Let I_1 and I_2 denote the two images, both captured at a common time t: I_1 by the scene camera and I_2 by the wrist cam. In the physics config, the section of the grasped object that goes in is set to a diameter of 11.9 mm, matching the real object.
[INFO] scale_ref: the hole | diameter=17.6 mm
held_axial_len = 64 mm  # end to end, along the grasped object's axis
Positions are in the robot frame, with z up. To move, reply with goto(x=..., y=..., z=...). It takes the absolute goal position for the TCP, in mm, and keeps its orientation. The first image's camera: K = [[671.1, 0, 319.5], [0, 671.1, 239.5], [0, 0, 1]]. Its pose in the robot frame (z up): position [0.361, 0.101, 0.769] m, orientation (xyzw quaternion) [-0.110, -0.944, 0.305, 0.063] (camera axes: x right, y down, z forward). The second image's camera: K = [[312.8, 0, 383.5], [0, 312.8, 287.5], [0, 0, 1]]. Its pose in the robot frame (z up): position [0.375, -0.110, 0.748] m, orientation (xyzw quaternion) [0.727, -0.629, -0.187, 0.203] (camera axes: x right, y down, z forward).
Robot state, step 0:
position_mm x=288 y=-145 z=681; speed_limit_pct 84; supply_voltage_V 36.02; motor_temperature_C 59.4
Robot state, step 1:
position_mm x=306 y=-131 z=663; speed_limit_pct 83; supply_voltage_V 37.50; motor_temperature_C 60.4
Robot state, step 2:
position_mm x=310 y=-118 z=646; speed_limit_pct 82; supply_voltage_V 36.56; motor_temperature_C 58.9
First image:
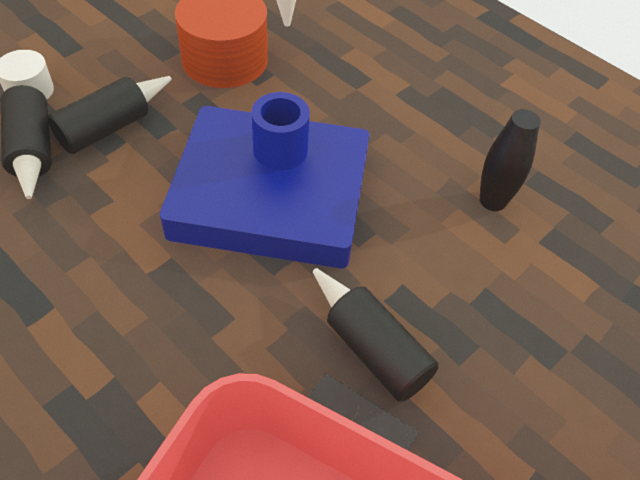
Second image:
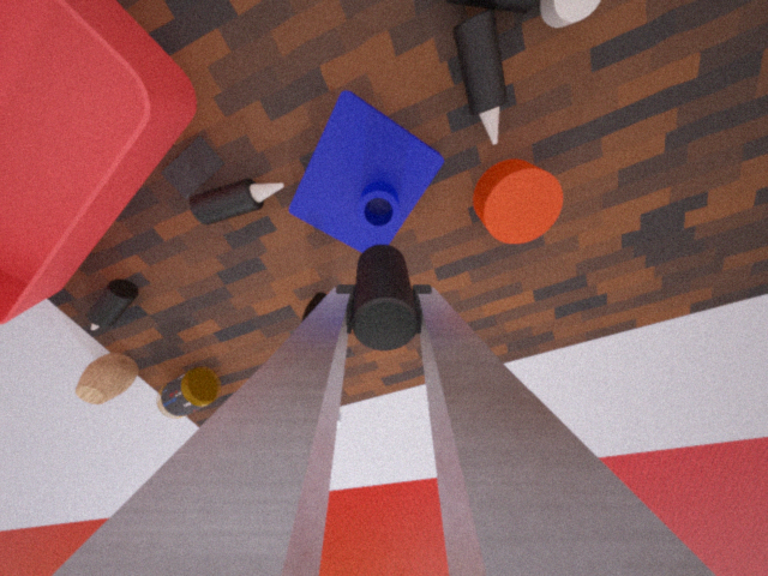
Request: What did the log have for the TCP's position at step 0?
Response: x=288 y=-145 z=681

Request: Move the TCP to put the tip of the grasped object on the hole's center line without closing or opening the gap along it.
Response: goto(x=313, y=-115, z=646)

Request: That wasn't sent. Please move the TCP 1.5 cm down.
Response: goto(x=310, y=-118, z=631)
